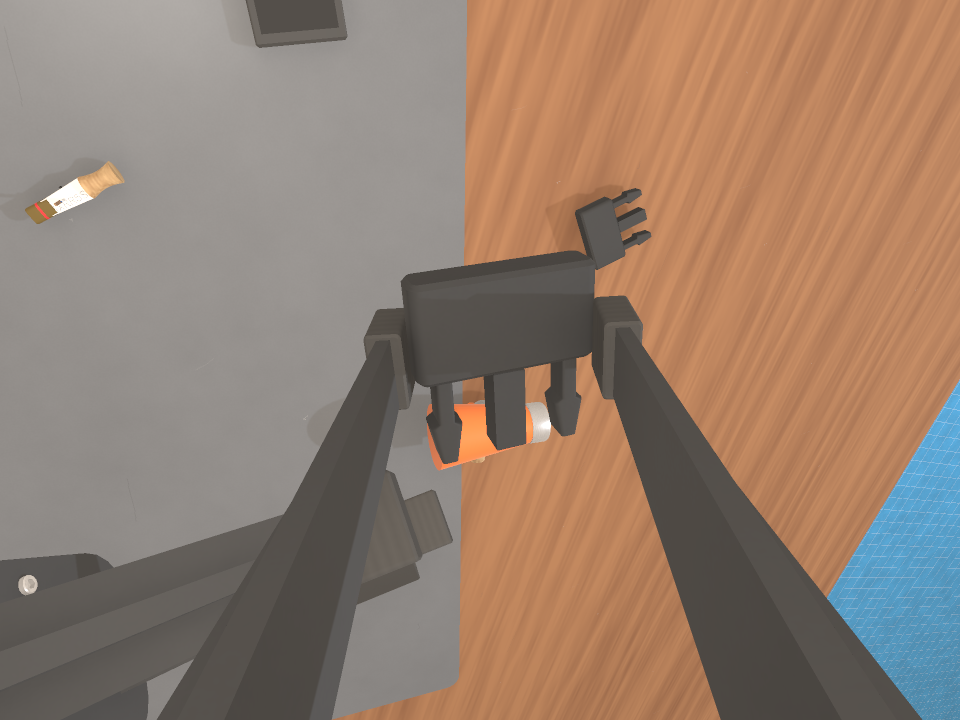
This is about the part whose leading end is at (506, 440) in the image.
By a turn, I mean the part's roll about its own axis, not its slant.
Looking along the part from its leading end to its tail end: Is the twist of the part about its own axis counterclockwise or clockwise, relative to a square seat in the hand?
Clockwise
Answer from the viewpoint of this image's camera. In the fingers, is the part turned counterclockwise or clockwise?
Counterclockwise
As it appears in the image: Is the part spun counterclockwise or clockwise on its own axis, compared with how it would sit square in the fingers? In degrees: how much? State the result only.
Counterclockwise, 19°
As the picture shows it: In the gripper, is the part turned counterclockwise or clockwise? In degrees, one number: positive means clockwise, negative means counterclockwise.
-19
